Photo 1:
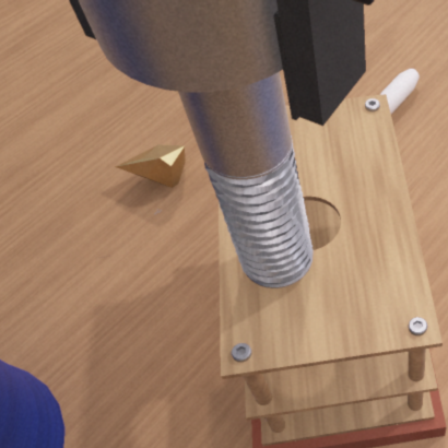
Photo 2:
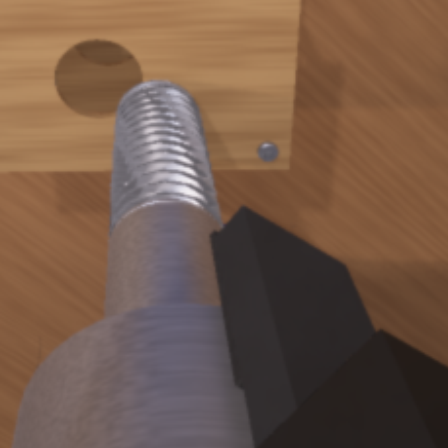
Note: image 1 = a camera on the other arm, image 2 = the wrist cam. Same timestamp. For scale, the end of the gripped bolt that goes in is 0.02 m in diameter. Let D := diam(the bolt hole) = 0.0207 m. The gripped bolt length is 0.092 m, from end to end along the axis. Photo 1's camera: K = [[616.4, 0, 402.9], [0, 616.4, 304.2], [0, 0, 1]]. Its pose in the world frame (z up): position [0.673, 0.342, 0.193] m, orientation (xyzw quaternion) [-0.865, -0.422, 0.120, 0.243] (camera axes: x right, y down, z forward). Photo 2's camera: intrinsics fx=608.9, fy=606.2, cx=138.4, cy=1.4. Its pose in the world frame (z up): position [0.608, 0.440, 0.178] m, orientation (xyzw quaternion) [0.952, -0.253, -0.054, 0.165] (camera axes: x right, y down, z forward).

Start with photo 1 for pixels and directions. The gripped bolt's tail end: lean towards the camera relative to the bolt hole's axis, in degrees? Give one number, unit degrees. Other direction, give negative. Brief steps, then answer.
If it were straight, the gripped bolt would be seen about 37° from end-on
It's seen about 36° from end-on
Its tail end leans 37 - 36 = 1° closer to the camera, so its tip points farther from the camera
Answer: 1
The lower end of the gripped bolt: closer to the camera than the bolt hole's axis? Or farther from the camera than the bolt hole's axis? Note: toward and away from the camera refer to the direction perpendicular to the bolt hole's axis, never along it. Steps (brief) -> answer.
Photo 1: tip at (277, 259), bolt hole at (305, 223)
Photo 2: tip at (157, 116), bolt hole at (98, 79)
Let g be the gap along the axis, d the offset away from photo 1's camera, and s the offset to the right in photo 1
s ≈ -10.1 mm
In photo 1 it looks -8.4 mm out along the axis: 0.64 g + 0.77 d + 0.03 s = -8.4
In photo 2 it looks 15.0 mm across the axis (right is positive): -0.95 d - 0.33 s = 15.0
Solving: g = 2.1 mm, d = -12.3 mm
Answer: closer
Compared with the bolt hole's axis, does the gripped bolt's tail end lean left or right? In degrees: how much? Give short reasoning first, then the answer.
Tip at (277, 259)
50 mm back along its center line: (240, 123)
If it were straight, that would be at (235, 119)
The difference has a component of 4.5 px right
At about 4.92 px/mm, that's 4.5 / 4.92 = 0.9 mm
Its tail end leans asin(0.9 / 50) = 1° that way, so its tip points left
Answer: 1° right
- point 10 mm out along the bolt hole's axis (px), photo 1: (300, 200)
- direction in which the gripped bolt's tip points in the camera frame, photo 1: [-0.02, 0.50, 0.86]
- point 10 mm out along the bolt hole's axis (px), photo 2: (94, 101)
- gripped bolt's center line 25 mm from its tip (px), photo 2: (162, 180)
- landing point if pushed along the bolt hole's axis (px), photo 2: (157, 111)
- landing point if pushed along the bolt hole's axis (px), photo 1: (279, 264)
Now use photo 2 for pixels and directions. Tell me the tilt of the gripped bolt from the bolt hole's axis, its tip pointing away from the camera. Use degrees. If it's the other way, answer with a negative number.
1
